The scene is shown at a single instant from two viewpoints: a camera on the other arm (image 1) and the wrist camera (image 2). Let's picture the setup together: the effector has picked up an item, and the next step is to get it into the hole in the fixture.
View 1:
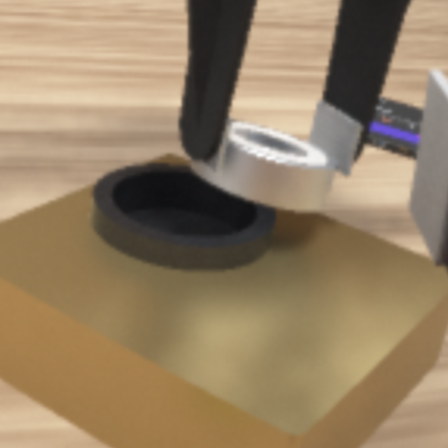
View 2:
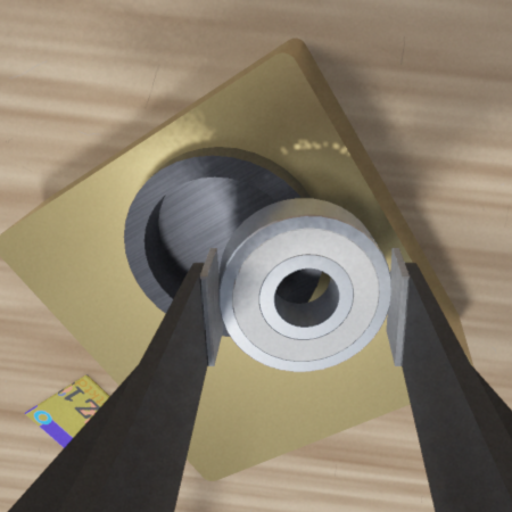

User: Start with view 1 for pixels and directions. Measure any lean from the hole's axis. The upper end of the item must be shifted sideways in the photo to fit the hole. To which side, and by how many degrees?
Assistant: Left, 8°
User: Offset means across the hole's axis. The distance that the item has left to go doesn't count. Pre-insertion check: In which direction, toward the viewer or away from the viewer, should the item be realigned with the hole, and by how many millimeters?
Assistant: Toward the viewer, 7 mm
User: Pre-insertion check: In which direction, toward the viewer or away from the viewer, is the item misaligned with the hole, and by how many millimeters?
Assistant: Away from the viewer, 7 mm
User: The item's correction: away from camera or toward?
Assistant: Toward the camera.
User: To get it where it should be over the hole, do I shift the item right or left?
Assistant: left
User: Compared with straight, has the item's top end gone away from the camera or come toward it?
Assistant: Away
